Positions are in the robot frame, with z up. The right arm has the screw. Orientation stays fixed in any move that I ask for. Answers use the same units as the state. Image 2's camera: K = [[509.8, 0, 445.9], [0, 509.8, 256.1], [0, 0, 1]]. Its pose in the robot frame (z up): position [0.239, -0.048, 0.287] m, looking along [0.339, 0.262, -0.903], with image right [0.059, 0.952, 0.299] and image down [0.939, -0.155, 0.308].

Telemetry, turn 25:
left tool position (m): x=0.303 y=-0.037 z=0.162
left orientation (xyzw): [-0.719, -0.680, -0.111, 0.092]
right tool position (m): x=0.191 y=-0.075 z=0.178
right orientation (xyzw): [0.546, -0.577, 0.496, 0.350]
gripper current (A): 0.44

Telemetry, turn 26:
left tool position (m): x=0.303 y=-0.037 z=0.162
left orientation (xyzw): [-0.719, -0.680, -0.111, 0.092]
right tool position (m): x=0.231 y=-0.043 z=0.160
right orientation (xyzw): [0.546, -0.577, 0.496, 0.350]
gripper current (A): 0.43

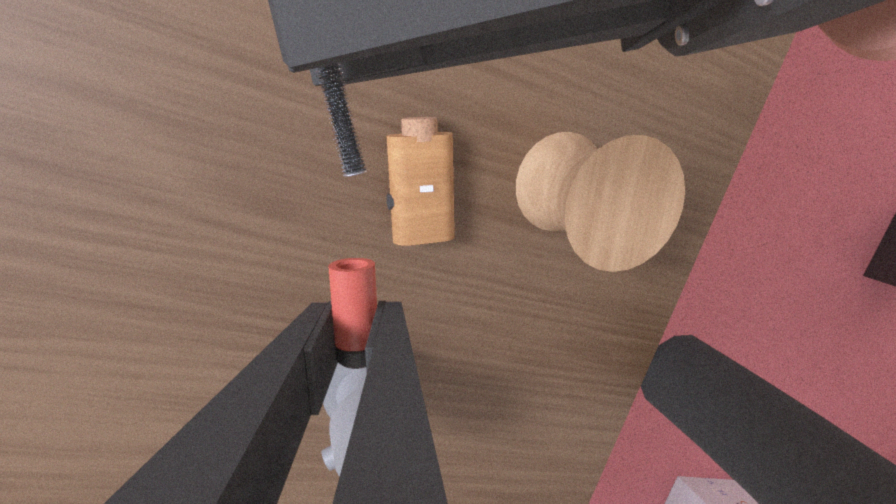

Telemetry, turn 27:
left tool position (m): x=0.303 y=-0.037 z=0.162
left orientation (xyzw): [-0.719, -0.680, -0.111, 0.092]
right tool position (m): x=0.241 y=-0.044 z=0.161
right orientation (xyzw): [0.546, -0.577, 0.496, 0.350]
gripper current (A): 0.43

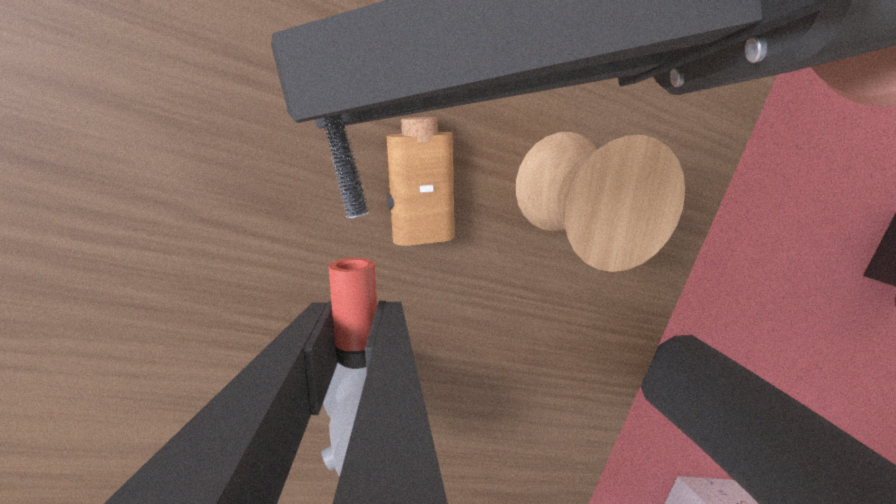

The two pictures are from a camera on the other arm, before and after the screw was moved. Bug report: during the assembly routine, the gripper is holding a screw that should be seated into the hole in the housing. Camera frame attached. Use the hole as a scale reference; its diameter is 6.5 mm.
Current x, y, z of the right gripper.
x=0.241 y=-0.044 z=0.161
